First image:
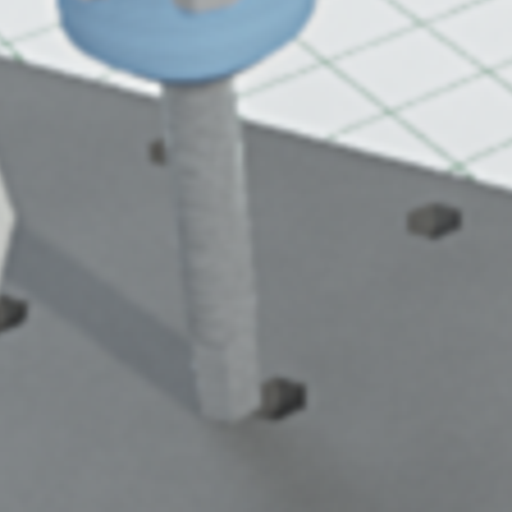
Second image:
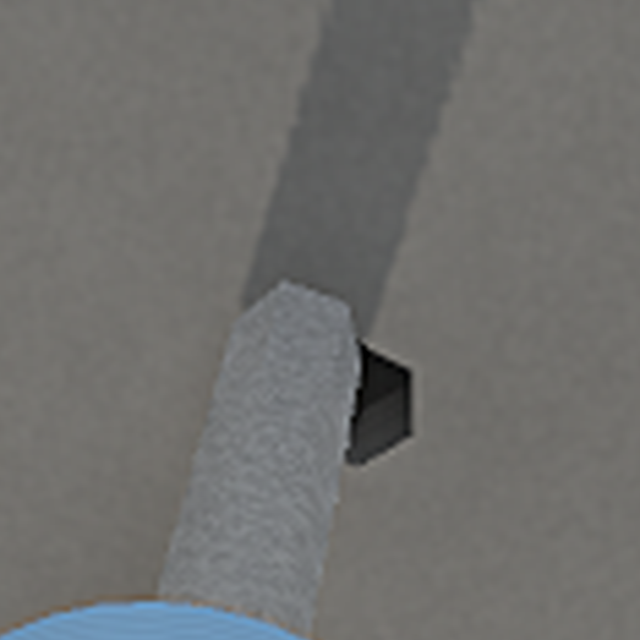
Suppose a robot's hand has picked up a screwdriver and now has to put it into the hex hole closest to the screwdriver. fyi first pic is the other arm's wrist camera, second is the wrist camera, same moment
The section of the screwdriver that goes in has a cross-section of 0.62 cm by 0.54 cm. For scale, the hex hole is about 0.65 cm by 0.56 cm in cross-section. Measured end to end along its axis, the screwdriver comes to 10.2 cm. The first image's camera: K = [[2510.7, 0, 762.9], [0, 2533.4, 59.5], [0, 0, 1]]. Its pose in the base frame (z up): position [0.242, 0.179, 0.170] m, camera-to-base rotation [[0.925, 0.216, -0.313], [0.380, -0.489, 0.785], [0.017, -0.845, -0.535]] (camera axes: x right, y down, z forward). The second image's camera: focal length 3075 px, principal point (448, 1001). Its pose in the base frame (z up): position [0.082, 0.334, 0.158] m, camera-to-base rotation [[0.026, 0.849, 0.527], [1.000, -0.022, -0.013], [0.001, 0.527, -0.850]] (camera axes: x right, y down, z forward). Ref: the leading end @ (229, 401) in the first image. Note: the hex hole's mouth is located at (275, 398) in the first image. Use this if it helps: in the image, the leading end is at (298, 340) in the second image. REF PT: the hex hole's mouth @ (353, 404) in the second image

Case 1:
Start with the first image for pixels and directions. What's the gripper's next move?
Swing the screwdriver's back end 5° away from the viewer, pivoting on its leading end. Turn it 8° clockwise, as seen from its back end. Move the screwdriver 4.1 mm to the right. Then push it straight in.
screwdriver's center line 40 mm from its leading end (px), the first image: (193, 48)
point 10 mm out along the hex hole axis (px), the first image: (266, 311)
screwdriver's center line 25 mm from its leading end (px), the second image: (237, 595)
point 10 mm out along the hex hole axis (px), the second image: (348, 486)
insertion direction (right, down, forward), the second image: [0.00, -0.53, 0.85]
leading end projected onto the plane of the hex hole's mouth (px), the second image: (299, 337)
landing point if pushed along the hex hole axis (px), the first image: (230, 405)
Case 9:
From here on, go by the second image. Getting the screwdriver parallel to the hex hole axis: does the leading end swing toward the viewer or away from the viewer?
away
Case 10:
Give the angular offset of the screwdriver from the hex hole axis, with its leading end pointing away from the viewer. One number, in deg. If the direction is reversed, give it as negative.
-4
